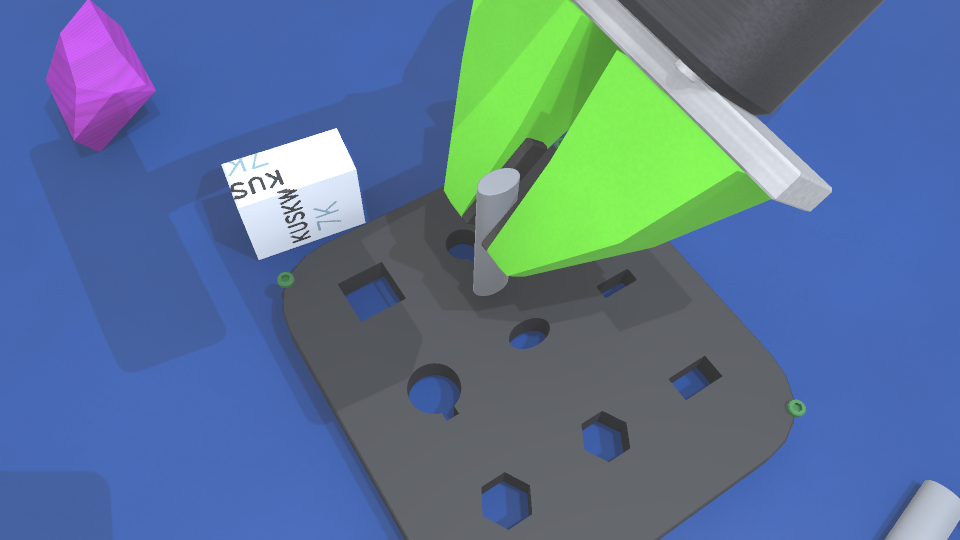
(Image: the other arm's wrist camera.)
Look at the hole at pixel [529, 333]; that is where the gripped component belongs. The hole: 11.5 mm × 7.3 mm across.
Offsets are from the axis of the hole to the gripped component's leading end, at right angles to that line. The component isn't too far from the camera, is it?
Yes, it is.
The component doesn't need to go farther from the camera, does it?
No, it doesn't.
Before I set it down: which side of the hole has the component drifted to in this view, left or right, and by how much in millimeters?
Left, 12 millimeters
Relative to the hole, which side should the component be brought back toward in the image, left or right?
Right
